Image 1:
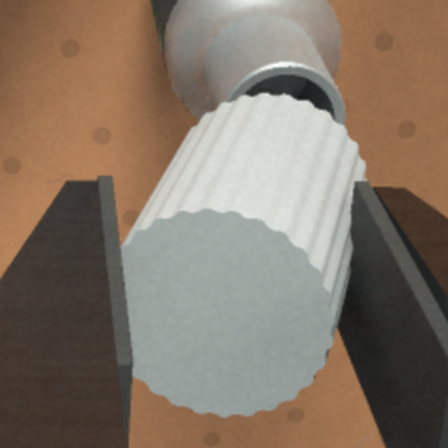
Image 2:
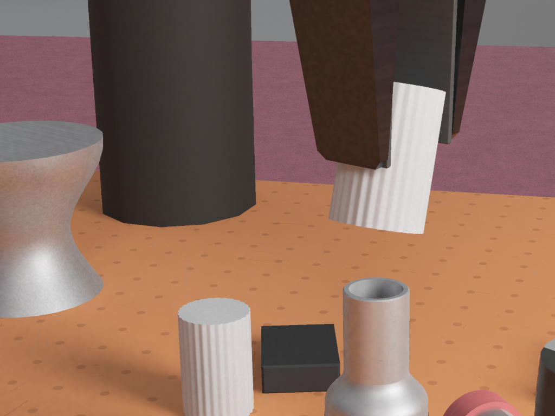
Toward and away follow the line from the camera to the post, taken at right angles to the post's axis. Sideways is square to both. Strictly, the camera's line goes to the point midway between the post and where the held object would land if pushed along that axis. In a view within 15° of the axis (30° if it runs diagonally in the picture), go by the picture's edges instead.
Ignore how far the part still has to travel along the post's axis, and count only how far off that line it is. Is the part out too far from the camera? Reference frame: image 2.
Yes
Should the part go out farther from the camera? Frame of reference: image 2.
No
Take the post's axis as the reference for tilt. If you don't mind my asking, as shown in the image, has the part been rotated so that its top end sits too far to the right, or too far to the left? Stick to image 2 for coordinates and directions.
Its top end sits 9° too far to the right.
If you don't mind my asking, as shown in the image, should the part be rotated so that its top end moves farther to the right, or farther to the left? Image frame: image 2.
Its top end should move 9° farther to the left.
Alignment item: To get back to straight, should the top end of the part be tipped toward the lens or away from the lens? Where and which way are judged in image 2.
The top end should be tipped 14° toward the lens.
